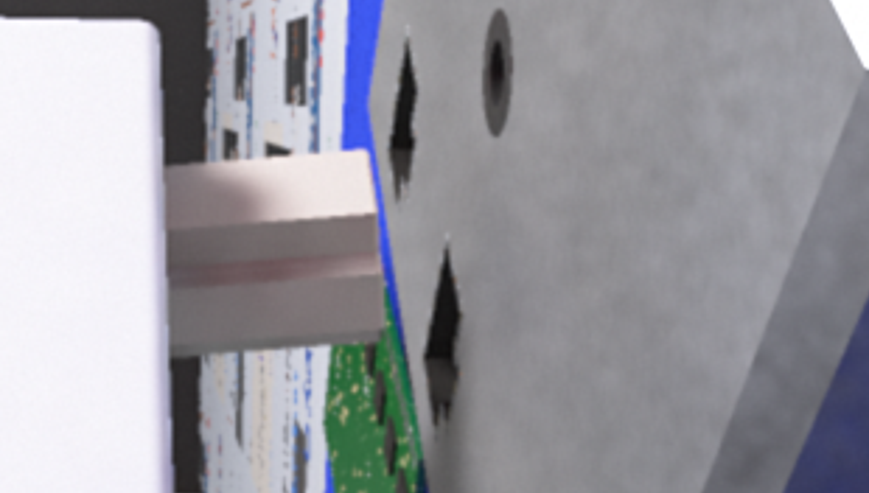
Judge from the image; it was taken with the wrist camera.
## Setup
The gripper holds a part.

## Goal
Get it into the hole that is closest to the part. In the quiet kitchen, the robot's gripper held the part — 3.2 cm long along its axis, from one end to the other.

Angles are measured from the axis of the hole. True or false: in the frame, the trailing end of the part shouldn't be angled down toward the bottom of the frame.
True

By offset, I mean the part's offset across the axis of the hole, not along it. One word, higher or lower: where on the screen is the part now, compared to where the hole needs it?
higher

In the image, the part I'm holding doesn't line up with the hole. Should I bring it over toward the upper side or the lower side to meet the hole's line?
lower

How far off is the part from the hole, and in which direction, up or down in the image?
6.2 mm up

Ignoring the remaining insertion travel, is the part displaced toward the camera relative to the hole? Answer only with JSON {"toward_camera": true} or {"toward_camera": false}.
{"toward_camera": true}

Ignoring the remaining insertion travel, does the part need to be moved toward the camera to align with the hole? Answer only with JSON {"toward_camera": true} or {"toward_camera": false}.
{"toward_camera": false}

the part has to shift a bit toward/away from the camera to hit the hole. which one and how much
away, 4.0 mm

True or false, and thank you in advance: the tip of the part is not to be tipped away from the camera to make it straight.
False

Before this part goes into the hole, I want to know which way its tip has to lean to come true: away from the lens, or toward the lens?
Away from the lens

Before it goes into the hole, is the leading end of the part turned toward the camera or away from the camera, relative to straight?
toward
